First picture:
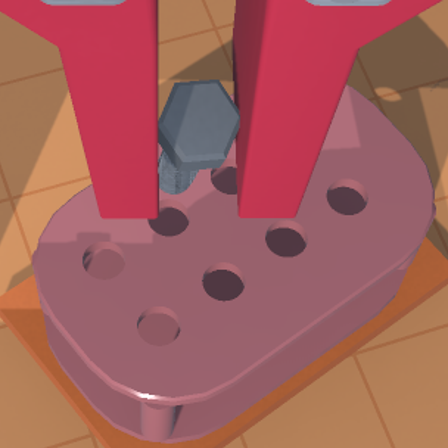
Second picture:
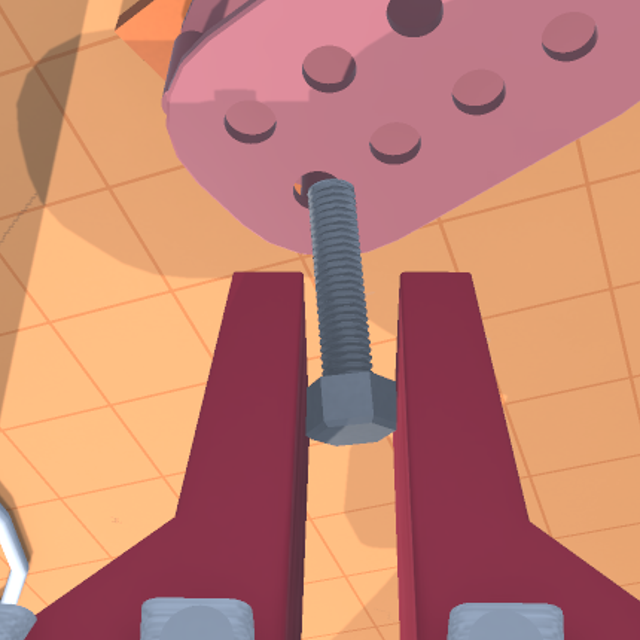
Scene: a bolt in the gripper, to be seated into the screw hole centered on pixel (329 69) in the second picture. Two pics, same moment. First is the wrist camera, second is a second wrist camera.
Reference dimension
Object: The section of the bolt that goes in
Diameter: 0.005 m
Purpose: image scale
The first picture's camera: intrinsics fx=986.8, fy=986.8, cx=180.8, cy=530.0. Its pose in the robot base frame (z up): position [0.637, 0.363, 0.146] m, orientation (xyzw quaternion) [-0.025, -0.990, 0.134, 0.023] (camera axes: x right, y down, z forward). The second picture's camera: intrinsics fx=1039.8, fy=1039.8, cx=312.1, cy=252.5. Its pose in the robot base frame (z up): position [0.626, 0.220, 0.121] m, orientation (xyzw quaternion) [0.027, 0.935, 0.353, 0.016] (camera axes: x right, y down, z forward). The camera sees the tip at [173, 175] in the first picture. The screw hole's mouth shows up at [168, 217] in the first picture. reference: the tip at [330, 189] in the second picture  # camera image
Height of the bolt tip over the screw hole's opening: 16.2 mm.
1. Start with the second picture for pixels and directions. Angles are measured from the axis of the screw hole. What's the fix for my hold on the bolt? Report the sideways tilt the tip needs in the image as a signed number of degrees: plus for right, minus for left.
5°
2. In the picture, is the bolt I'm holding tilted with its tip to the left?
Yes
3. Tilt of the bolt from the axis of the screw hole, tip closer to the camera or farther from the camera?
Closer
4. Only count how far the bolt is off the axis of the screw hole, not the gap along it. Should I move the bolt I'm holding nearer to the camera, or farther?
I should move it nearer.
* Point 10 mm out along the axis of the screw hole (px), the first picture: [170, 175]
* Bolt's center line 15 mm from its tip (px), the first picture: [187, 146]
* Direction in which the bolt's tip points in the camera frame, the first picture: [-0.12, -0.14, 0.98]
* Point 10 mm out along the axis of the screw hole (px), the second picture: [329, 120]
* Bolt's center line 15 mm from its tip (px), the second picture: [343, 325]
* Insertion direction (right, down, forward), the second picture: [0.01, -0.66, 0.75]
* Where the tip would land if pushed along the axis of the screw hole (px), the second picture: [330, 102]
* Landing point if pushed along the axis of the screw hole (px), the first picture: [169, 244]
